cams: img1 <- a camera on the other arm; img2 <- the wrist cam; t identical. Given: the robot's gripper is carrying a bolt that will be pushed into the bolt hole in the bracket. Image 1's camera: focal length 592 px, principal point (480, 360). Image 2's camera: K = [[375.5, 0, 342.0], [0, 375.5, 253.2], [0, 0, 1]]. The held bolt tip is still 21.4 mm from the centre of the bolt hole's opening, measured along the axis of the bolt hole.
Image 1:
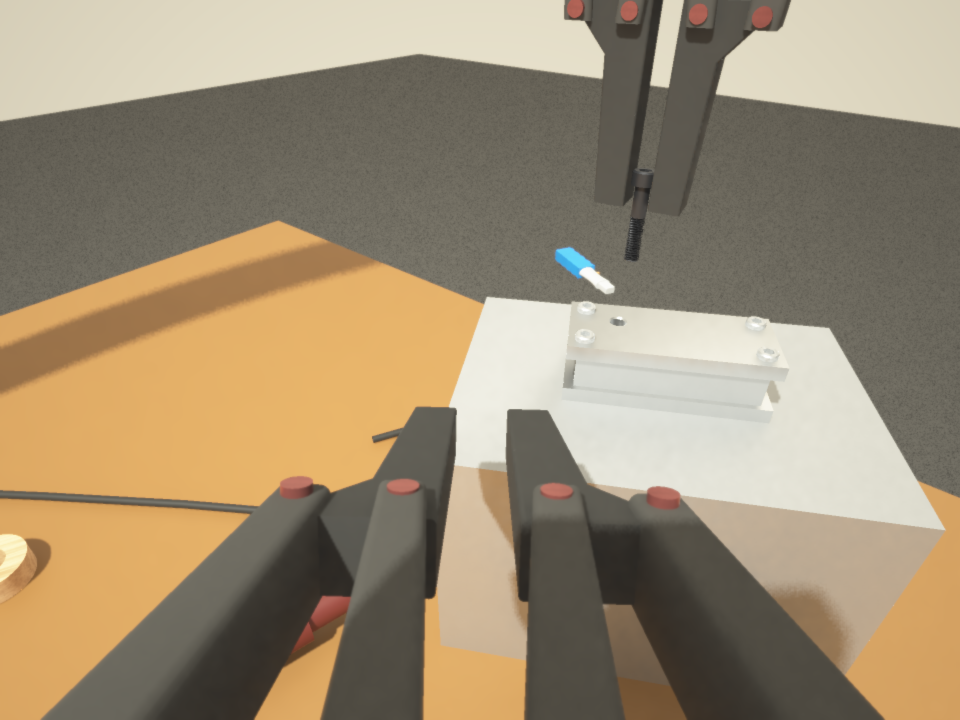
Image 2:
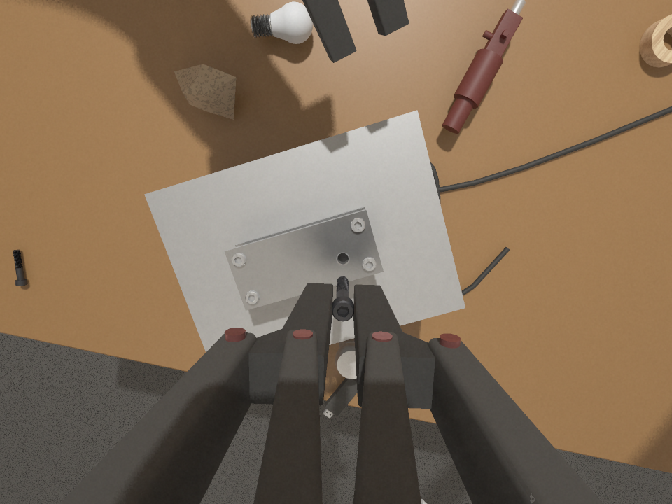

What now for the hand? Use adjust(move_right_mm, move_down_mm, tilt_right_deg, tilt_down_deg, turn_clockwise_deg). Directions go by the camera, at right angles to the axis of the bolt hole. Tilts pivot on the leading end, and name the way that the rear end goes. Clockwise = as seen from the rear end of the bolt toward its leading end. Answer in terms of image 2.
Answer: adjust(-0.1, -5.1, -1, -5, 0)

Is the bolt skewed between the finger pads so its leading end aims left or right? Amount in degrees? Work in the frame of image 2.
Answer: left, 1.1°
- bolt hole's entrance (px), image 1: (618, 321)
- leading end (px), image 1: (630, 259)
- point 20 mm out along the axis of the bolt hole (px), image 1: (626, 269)
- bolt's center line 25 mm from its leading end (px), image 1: (643, 183)
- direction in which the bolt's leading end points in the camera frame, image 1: [-0.03, 0.87, 0.50]
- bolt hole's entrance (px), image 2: (342, 258)
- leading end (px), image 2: (342, 281)
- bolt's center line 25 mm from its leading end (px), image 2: (343, 306)
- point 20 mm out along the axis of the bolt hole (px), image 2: (342, 268)
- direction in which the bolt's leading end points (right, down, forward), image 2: [-0.01, -0.28, 0.96]
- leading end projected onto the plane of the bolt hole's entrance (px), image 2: (343, 269)
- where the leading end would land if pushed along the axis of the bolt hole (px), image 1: (621, 314)

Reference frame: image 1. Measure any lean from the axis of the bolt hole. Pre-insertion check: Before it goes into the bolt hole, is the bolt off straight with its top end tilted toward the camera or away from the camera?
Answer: Its top end is tilted 5.3° away from the camera.

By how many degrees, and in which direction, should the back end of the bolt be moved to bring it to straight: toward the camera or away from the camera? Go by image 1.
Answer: 5.3°, toward the camera

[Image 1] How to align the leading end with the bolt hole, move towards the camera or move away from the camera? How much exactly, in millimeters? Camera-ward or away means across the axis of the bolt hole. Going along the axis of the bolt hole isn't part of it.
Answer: towards, 5 mm

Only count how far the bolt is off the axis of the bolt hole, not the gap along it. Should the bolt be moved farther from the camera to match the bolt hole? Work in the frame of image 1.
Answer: No
